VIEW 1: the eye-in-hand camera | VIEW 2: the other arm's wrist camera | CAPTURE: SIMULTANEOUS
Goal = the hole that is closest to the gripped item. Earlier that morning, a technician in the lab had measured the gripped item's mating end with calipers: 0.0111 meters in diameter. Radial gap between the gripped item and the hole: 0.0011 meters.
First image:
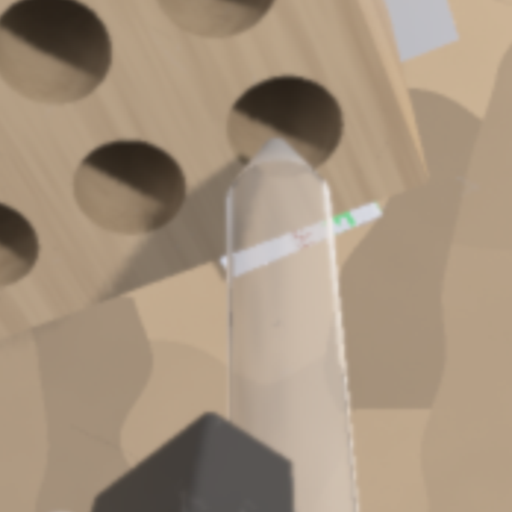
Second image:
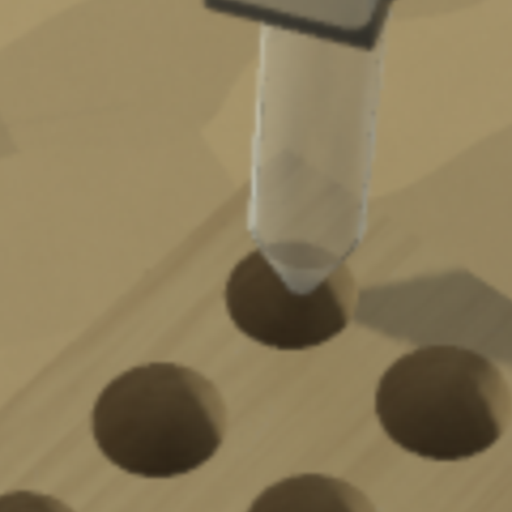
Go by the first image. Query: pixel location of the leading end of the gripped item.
[275, 148]
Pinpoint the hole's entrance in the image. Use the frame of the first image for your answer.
[284, 128]
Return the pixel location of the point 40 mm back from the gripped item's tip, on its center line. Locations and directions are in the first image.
[288, 400]
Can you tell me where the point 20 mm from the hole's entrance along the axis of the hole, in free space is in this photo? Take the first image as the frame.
[295, 230]
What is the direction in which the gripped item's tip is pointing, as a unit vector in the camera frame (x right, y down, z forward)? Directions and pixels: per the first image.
[0.02, -0.72, 0.70]
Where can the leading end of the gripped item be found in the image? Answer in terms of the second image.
[301, 282]
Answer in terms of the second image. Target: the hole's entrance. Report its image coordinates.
[291, 294]
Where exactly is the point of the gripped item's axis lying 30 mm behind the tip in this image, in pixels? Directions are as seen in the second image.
[318, 91]
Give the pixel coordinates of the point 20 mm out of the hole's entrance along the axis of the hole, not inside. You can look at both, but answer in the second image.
[290, 174]
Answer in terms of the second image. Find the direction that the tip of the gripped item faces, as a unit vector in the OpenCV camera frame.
[0.00, 0.59, 0.81]
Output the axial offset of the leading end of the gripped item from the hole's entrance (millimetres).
3 mm
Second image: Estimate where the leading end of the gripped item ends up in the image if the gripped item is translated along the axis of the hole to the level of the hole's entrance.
[301, 301]
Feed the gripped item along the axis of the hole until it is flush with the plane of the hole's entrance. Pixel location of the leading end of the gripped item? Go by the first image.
[273, 132]
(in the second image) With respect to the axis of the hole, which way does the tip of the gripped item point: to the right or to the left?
left
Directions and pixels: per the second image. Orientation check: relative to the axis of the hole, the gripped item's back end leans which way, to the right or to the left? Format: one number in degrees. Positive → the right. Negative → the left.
3
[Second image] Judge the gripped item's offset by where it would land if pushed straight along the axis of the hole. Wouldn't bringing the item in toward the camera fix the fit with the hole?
No
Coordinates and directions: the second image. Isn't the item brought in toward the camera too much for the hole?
Yes
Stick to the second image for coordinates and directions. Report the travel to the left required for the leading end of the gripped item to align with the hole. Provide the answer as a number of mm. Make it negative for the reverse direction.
1
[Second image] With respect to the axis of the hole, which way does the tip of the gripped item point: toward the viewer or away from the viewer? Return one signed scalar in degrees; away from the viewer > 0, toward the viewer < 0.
0
